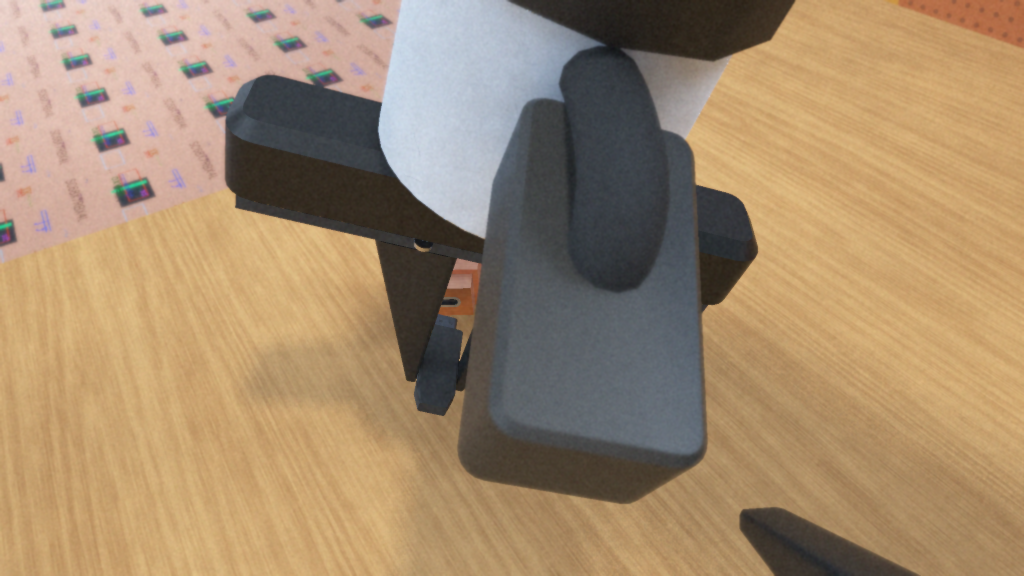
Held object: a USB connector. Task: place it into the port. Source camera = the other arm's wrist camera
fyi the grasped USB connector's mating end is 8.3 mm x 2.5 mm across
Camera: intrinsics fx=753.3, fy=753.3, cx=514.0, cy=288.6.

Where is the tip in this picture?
[446, 317]

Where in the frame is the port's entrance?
[446, 302]

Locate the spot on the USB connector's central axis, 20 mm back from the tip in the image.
[439, 360]

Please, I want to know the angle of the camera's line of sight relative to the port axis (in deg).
42.9

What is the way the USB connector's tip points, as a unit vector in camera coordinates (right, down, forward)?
[0.04, -0.69, 0.72]

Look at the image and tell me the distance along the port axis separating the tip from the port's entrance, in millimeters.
8

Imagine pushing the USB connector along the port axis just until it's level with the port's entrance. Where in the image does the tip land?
[448, 303]

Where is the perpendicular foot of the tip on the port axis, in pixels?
[443, 316]

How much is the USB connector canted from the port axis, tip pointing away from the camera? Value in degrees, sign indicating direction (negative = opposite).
-2.3

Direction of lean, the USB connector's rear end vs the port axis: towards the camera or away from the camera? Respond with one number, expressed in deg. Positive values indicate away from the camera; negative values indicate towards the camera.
2.3

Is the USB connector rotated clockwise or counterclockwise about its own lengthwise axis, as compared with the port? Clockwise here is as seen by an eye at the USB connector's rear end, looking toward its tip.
Clockwise

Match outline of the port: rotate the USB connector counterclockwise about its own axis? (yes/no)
Yes

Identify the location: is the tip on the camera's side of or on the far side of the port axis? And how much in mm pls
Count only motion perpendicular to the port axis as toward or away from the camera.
1 mm to the far side

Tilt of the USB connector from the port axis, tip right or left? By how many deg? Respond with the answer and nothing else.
0.3° right
